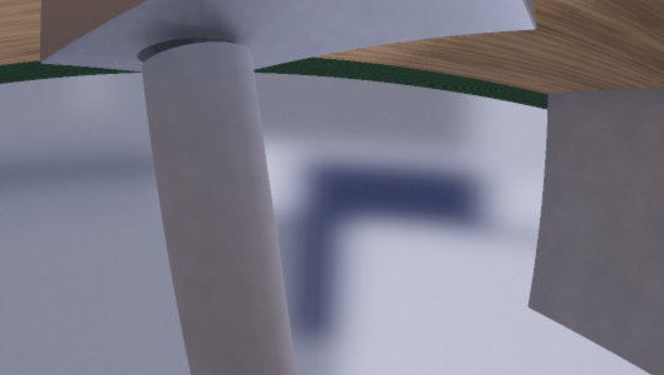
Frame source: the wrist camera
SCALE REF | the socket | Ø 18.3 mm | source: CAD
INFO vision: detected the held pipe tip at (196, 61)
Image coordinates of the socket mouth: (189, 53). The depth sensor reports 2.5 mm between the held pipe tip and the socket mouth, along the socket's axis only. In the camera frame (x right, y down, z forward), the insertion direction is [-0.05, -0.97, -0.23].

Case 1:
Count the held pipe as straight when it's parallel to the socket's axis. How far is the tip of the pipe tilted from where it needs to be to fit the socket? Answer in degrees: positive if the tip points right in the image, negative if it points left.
-4°

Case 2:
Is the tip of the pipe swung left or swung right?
It's swung left.

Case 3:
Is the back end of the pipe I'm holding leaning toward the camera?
Yes.

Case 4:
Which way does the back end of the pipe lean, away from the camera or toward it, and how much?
Toward the camera, 3 degrees.

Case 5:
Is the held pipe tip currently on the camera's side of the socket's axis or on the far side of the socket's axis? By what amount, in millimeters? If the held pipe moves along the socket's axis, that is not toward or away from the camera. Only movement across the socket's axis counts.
3.9 mm to the camera's side

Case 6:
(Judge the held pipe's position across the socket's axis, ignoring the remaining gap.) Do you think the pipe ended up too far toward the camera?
Yes

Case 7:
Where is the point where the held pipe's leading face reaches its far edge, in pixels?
(196, 75)

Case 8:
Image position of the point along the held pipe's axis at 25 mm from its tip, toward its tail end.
(217, 208)

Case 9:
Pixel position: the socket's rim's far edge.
(190, 66)

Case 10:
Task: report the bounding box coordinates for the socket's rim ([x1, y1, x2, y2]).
[136, 37, 242, 66]

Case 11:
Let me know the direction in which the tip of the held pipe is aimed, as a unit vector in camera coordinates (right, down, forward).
[-0.14, -0.97, -0.20]

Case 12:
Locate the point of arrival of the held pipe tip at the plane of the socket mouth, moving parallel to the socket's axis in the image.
(195, 46)

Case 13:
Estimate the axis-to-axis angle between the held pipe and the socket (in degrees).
5
